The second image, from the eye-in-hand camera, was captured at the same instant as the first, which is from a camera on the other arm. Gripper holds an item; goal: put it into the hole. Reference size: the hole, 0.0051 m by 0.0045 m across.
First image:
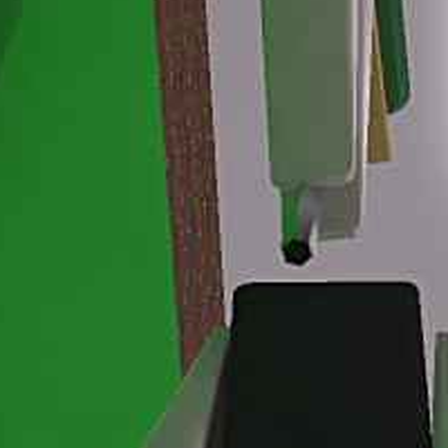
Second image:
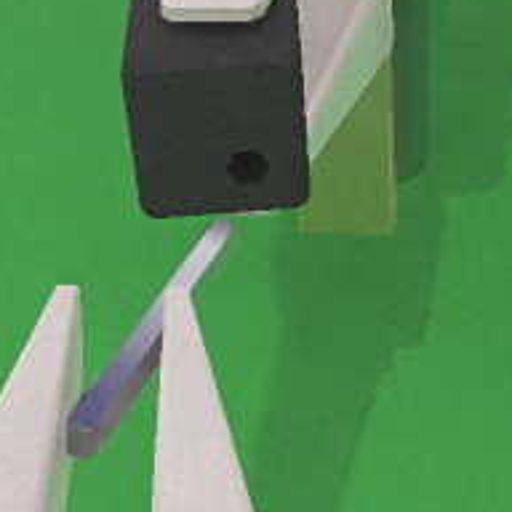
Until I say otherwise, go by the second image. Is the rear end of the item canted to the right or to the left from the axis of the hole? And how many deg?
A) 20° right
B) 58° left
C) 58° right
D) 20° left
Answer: D
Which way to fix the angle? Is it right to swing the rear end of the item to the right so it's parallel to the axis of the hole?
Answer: yes
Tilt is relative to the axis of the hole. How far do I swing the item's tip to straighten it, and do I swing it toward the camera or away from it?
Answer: 2°, toward the camera
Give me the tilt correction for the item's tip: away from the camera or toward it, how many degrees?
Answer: Toward the camera, 2°
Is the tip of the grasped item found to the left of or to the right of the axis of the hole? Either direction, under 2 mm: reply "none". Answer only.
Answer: left
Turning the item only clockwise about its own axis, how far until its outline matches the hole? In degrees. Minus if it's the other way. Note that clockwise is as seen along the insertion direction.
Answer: -15
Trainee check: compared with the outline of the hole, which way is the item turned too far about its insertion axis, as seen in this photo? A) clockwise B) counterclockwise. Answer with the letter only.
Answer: A
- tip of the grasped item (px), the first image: [297, 252]
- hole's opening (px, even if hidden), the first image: [293, 318]
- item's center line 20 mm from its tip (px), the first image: [307, 196]
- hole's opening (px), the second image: [248, 168]
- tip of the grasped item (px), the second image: [224, 235]
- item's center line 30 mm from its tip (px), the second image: [111, 393]
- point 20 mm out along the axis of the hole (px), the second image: [249, 265]
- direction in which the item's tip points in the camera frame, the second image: [0.36, -0.54, 0.76]
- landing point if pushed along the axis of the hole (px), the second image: [224, 168]
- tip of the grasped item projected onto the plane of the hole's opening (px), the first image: [296, 334]
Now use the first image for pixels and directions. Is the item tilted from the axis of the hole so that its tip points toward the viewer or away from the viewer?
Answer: toward
